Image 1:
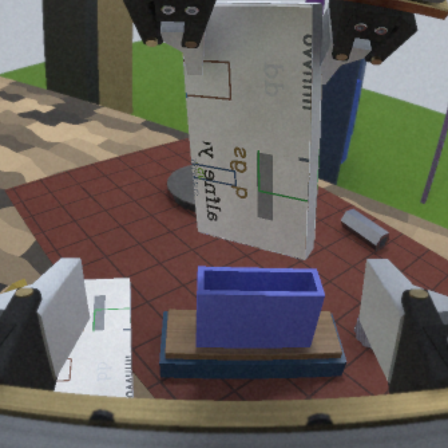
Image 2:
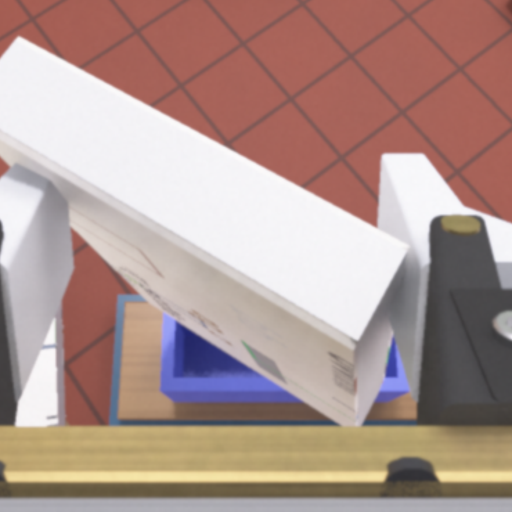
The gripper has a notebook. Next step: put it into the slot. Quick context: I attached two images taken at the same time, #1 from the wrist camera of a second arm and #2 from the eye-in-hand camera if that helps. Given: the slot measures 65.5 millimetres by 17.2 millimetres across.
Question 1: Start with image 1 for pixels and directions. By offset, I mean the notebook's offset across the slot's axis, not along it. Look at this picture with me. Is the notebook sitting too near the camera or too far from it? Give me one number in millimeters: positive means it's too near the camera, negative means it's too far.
+3.9 mm
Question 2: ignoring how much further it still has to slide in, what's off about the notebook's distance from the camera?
it's too close
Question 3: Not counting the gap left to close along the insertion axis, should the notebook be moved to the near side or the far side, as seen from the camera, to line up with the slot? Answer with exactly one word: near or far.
far
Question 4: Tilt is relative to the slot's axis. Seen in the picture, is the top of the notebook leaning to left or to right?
left
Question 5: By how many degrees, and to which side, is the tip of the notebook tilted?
7° to the right
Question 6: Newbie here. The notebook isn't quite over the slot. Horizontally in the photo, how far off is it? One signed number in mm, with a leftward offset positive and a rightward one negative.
+6.4 mm
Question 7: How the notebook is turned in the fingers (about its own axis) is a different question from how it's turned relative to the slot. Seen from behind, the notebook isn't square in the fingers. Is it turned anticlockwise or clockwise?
clockwise
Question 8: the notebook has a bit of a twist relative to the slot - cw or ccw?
cw
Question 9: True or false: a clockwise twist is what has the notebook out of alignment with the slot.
True
